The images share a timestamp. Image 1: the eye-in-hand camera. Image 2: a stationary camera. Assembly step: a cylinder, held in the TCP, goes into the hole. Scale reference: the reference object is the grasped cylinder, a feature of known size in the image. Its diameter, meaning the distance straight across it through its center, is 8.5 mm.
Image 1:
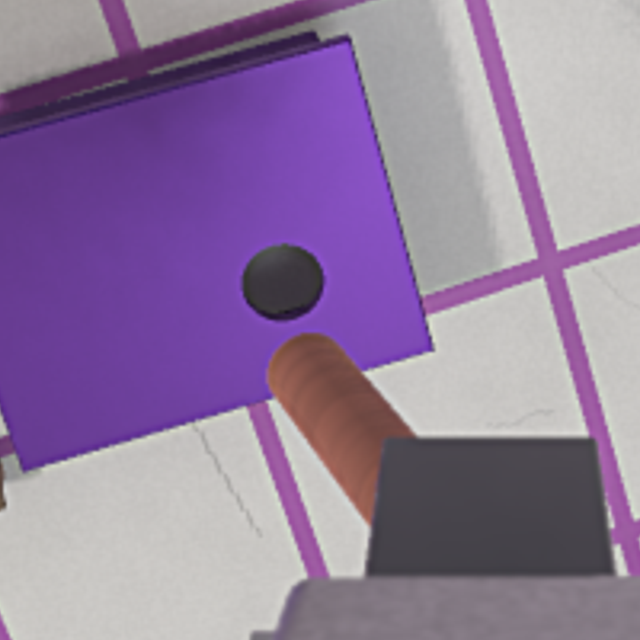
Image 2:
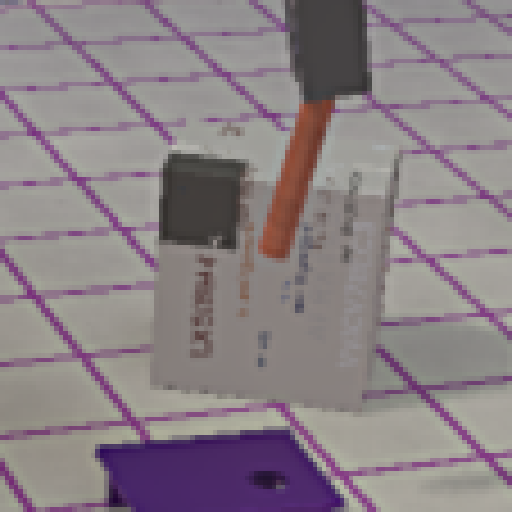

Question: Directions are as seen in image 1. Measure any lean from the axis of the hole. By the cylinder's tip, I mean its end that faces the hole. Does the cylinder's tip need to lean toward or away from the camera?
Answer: It needs to lean away from the camera.
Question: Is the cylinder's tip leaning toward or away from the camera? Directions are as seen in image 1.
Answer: It's leaning toward the camera.
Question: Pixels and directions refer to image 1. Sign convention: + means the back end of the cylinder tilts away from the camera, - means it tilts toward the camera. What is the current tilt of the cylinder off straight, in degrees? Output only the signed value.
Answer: +3
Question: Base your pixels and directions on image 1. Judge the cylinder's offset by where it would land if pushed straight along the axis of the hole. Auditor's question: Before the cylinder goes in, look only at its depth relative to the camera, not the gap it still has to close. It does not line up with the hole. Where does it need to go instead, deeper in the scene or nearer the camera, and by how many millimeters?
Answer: Deeper in the scene, 12.3 mm
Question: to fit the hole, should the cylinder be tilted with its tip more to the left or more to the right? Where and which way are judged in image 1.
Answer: right
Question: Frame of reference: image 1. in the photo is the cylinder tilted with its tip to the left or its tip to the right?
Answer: left
